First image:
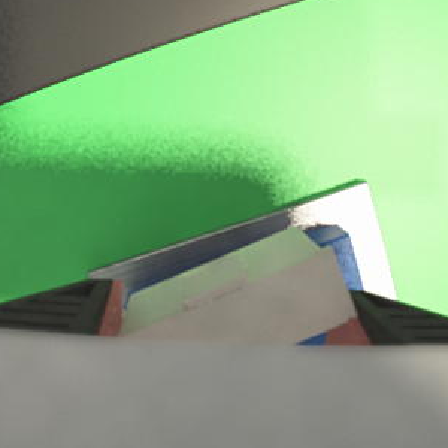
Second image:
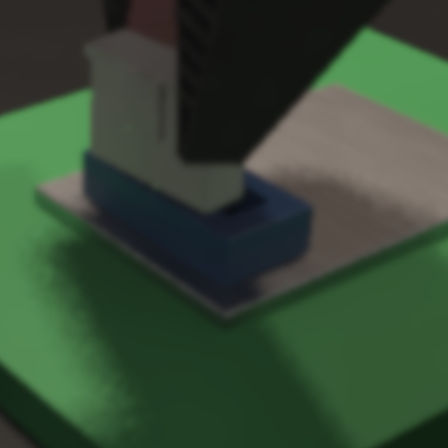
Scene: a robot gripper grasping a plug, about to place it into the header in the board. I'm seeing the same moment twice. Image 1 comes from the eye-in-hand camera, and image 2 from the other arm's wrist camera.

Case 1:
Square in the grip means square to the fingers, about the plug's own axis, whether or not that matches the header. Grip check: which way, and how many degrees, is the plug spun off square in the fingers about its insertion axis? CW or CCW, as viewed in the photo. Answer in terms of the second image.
CCW 26°
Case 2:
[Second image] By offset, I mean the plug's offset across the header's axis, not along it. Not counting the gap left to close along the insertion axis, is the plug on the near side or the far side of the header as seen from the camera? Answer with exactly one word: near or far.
near
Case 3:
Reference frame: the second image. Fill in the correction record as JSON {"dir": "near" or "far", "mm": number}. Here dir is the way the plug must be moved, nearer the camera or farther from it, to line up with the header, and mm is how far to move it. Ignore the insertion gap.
{"dir": "far", "mm": 8.0}
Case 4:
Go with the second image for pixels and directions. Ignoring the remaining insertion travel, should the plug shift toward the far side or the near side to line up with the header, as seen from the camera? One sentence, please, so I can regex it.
It should shift toward the far side.
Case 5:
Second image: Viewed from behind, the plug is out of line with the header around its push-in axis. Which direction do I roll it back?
Clockwise
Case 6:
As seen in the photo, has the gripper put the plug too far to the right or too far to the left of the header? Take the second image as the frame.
It has put it too far to the left.
